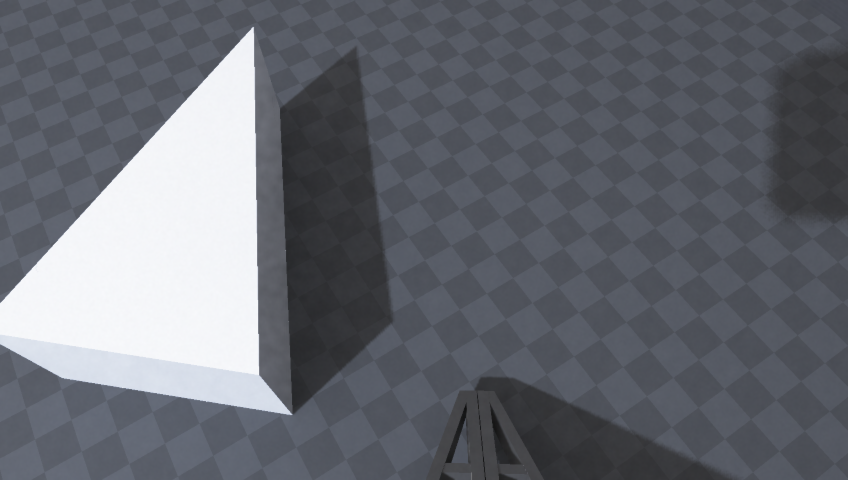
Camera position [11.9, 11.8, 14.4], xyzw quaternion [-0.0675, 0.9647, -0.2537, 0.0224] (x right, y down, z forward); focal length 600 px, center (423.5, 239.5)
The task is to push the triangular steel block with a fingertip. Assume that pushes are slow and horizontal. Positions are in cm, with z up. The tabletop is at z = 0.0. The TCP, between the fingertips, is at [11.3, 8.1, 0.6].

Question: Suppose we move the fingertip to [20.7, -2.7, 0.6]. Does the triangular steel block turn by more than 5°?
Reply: Yes.

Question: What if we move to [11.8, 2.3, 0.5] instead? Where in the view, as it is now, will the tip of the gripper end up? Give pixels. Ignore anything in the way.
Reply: [481, 190]

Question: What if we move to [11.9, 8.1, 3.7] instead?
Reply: [458, 349]

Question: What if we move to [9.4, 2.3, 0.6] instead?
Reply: [569, 199]
